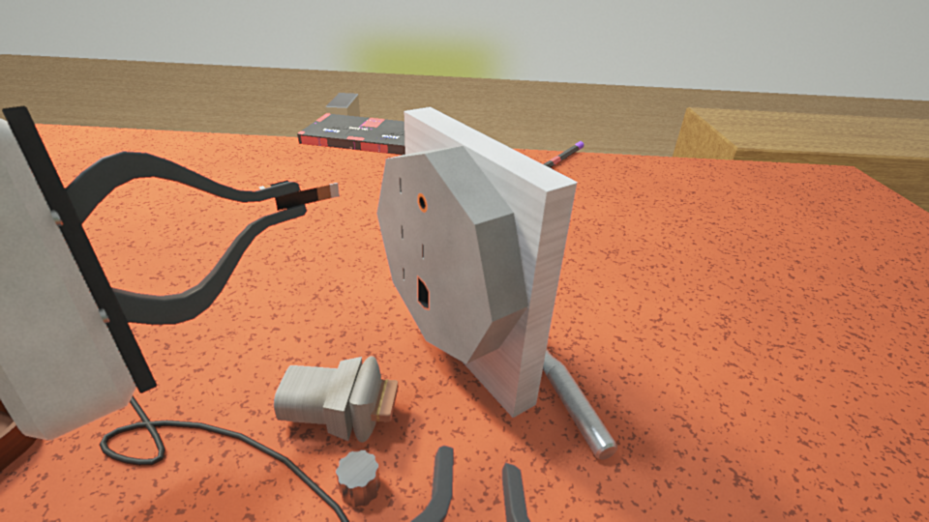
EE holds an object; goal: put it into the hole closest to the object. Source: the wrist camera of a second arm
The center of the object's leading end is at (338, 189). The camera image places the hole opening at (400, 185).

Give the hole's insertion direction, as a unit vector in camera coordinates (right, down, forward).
[0.83, -0.29, 0.49]

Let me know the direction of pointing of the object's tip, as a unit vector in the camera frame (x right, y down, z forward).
[0.82, -0.29, 0.49]

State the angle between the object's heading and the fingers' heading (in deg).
7.8

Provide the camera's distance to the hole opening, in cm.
23.9 cm

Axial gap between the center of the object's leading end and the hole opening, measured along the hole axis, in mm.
29.3 mm

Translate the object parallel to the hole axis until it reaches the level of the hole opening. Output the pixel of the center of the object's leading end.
(395, 176)

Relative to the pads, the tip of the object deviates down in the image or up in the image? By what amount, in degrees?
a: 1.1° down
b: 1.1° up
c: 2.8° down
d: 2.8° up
c

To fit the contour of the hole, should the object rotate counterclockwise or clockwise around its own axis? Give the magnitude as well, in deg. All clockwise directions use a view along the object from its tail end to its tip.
Can't tell exactly from this view: probably between 6.0° clockwise and 24.0° counterclockwise. I'd look again from closer, or from another side.

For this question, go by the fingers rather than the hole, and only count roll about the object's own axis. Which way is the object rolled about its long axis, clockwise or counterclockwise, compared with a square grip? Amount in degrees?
Unclear from this view: probably between 30.0° clockwise and 1.0° counterclockwise. A closer look or another angle would help.

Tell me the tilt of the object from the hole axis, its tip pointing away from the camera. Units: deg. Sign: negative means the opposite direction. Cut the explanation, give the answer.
0.1

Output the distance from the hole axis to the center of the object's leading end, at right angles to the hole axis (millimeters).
5.6
